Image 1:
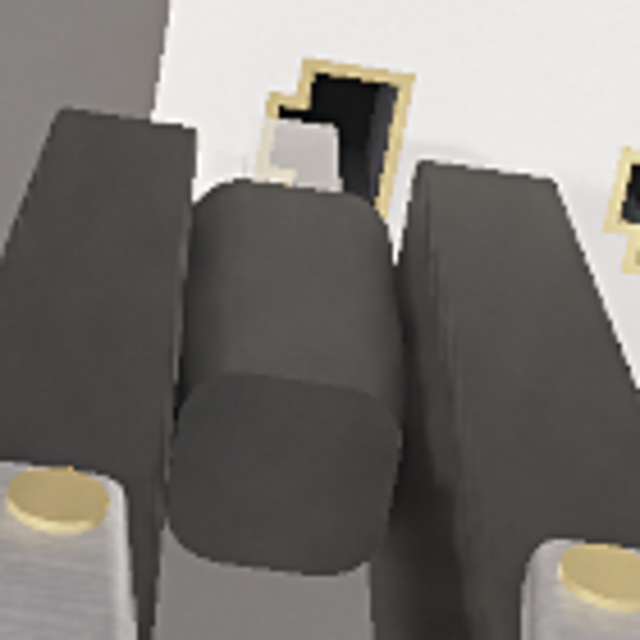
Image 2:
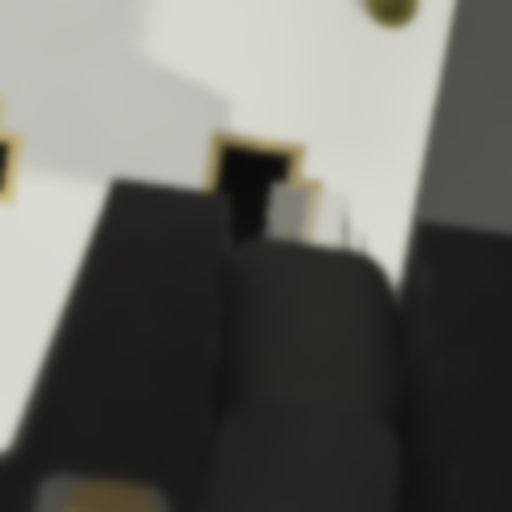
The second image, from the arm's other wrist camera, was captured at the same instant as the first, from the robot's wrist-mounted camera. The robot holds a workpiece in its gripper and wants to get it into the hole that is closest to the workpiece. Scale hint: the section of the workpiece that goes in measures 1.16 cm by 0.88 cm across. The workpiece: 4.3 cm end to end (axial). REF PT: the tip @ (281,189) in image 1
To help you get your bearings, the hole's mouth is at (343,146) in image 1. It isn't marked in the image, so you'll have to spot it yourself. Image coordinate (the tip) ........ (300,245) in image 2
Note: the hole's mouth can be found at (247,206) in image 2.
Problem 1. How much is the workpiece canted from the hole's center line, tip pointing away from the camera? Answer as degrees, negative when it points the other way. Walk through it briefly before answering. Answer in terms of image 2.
If it were straight, the workpiece would be seen about 23° from end-on
It's seen about 23° from end-on
Its tail end leans 23 - 23 = 0°
Answer: 0

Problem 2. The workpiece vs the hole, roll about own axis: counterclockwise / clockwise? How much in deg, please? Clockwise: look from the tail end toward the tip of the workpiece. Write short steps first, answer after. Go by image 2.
Across its tip, its midline runs from (252,238) to (348,252)
Matched to the hole, that would run from (252,238) to (348,253)
So it's rolled about 1° counterclockwise
Answer: Counterclockwise, 1 deg

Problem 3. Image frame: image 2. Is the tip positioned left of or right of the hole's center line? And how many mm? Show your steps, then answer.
Tip at (300,245), hole at (247,206)
Gap along the axis ≈ 9.1 mm
Pushed straight in, it lands at (300,207)
Its miss has a component of 53.1 px right
Scale that way ≈ 10.57 px/mm
Offset = 53.1 / 10.57 = 5.0 mm
Answer: Right, 5.0 mm
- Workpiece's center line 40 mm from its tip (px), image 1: (281,453)
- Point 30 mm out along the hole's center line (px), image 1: (355,313)
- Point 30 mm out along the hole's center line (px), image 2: (238,346)
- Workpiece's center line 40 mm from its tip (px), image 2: (301,468)
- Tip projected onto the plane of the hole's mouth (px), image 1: (281,144)

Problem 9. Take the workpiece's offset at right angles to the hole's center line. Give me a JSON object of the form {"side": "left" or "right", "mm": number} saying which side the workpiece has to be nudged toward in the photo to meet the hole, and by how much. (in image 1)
{"side": "right", "mm": 5.0}
